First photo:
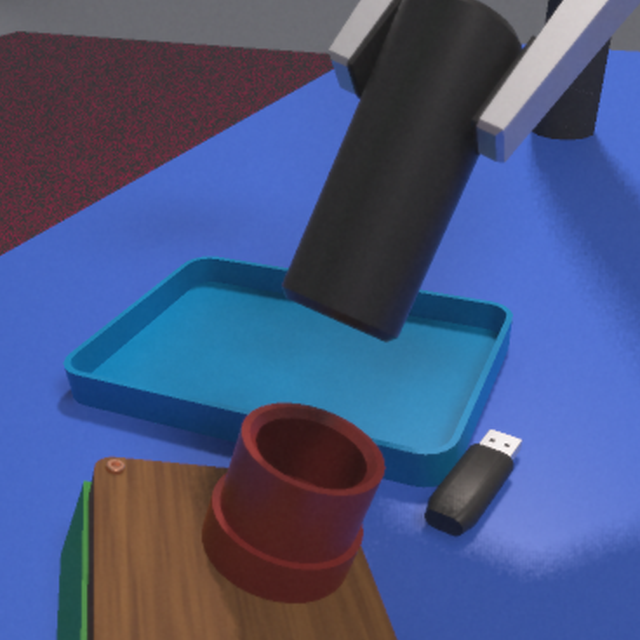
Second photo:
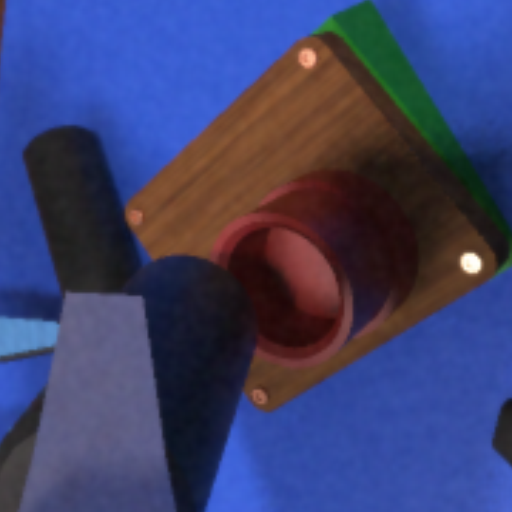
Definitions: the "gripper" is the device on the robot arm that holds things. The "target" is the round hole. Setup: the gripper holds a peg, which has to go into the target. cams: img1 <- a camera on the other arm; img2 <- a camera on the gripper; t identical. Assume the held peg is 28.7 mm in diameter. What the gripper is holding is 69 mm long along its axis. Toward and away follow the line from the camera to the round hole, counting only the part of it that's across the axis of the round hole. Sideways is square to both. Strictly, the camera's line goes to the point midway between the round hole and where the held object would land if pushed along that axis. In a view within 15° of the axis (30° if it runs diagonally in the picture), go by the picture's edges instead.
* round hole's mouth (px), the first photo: (314, 445)
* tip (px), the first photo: (336, 320)
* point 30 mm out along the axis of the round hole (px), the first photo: (353, 342)
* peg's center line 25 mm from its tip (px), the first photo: (381, 216)
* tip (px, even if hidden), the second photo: (188, 320)
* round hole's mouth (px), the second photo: (276, 290)
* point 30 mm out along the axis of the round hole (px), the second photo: (206, 339)
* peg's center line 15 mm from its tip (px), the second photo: (172, 350)
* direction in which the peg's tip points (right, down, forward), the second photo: [0.27, -0.13, 0.95]
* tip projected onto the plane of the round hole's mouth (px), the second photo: (269, 267)
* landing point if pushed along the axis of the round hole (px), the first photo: (293, 438)

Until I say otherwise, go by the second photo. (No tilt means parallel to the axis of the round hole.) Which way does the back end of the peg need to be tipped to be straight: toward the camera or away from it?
The back end needs to be tipped away from the camera.

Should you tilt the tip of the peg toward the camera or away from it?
toward

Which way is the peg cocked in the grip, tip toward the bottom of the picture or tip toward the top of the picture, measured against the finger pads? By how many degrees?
down, 7°

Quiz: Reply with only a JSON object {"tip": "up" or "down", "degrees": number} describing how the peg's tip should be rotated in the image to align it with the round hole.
{"tip": "down", "degrees": 12}

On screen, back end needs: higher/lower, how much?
Higher, 12°
